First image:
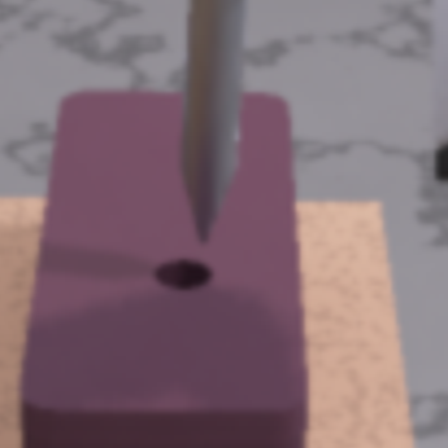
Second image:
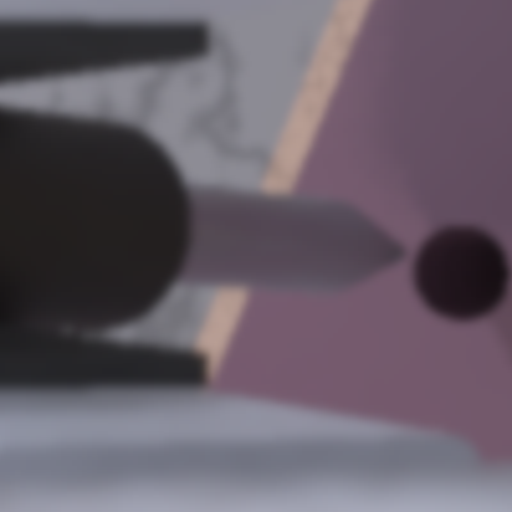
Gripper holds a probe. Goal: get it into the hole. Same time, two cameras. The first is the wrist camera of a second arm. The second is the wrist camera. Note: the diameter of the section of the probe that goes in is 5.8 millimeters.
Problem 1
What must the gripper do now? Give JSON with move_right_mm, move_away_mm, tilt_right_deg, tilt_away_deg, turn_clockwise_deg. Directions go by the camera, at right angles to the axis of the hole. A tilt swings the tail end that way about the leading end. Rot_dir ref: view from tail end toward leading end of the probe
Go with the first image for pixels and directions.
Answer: {"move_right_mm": -2.1, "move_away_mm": 0.5, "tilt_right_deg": -3, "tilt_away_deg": 2, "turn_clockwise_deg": 0}
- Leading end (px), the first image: [203, 241]
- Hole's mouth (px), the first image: [183, 274]
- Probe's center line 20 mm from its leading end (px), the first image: [214, 67]
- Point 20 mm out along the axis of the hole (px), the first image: [183, 101]
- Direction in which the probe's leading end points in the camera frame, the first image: [-0.07, 0.81, 0.59]
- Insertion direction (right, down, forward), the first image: [-0.02, 0.83, 0.56]
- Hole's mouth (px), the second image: [460, 273]
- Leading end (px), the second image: [401, 252]
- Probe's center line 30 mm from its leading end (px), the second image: [121, 227]
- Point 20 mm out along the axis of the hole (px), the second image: [301, 279]
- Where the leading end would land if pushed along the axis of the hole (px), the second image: [433, 252]
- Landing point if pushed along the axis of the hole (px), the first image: [203, 276]
